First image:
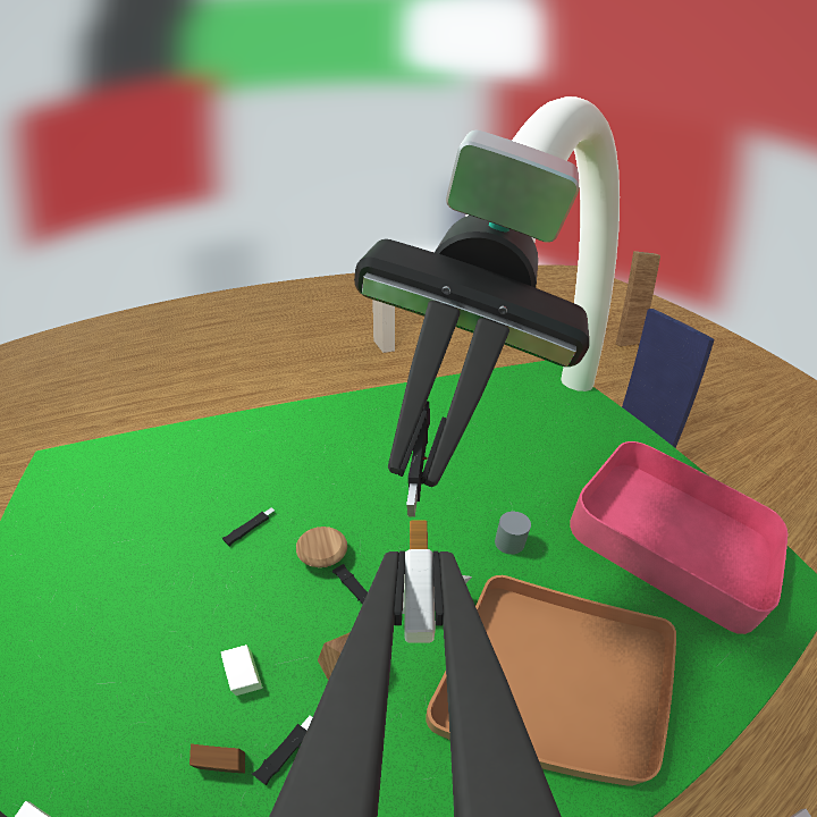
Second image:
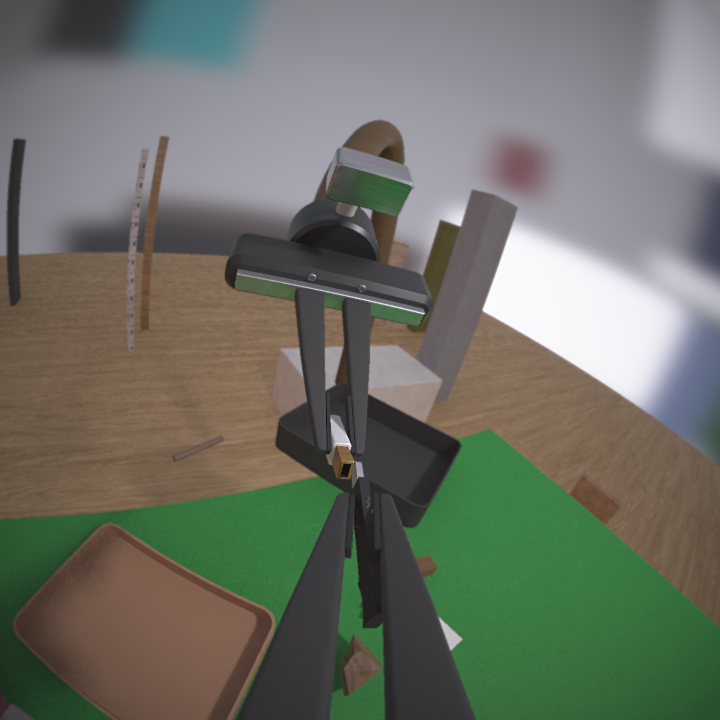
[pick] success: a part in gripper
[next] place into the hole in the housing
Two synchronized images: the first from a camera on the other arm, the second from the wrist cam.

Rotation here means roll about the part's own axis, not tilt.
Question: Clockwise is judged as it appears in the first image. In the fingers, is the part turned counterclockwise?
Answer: yes
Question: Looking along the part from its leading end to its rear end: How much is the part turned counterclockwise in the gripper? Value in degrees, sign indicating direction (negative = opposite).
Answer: 18
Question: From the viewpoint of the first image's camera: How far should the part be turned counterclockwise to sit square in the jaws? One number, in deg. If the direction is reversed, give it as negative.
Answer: -18
